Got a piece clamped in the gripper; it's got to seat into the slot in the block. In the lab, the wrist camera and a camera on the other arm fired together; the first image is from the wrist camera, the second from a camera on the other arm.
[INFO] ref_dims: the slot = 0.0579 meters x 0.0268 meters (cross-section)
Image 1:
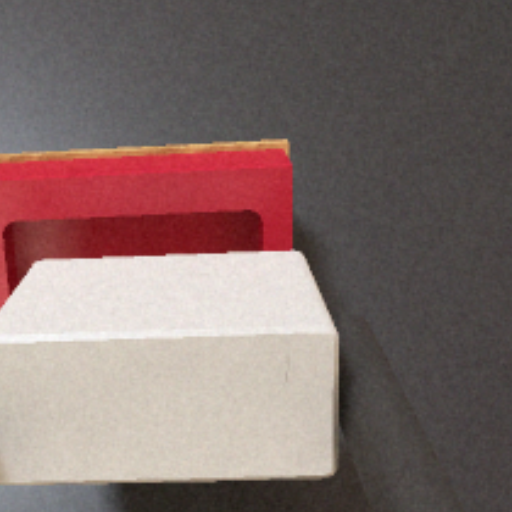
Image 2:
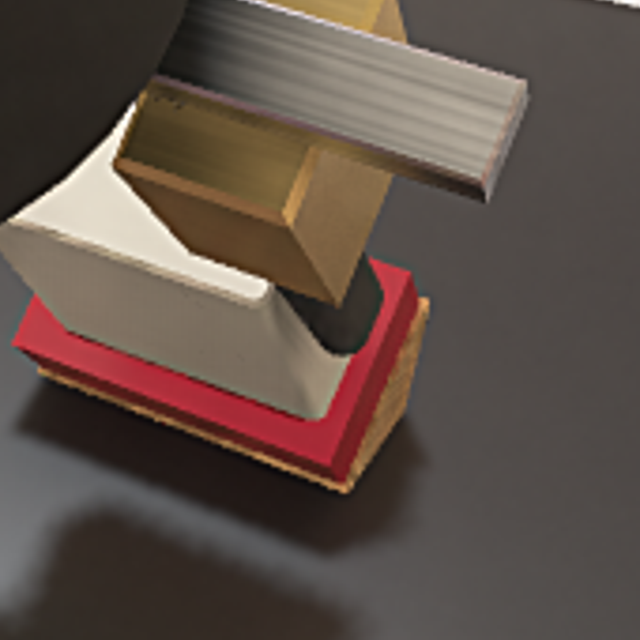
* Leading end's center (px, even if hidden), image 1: [169, 314]
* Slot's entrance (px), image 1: [134, 273]
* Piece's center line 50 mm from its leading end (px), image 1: [159, 392]
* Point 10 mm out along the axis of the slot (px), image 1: [133, 287]
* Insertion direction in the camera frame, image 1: [0.03, -0.39, 0.92]
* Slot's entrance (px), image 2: [205, 316]
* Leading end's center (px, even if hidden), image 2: [213, 316]
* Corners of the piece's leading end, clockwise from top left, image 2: [115, 220], [369, 307], [319, 419], [64, 325]
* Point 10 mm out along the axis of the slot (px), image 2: [194, 302]
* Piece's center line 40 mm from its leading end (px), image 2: [162, 230]
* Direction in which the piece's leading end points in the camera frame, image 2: [0.25, 0.28, 0.93]
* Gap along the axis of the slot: 0.0193 m
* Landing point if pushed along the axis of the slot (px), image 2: [233, 343]
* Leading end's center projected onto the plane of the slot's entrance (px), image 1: [169, 286]

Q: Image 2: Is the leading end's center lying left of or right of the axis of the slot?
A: Right

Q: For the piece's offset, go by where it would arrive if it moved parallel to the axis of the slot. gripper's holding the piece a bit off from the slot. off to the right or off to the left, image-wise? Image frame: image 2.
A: to the right

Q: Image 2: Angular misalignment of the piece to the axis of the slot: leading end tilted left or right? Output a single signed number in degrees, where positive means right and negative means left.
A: -0.2

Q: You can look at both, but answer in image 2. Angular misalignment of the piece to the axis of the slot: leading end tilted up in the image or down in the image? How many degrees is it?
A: Down, 4.7°

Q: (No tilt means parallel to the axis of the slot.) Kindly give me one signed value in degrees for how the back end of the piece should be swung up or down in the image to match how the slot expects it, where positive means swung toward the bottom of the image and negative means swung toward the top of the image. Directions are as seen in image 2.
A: +4.7°

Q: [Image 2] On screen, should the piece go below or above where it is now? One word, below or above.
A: above

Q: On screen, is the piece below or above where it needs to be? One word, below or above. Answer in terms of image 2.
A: below

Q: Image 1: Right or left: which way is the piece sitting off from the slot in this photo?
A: right
